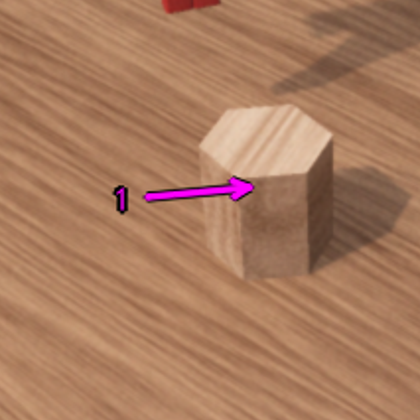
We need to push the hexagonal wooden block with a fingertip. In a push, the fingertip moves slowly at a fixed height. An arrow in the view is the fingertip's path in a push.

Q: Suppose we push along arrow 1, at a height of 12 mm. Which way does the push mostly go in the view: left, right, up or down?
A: right

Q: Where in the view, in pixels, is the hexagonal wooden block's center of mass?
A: [268, 192]

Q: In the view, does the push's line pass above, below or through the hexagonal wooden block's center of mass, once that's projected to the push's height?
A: Above it

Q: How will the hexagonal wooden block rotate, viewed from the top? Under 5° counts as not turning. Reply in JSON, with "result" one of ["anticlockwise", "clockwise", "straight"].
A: {"result": "clockwise"}
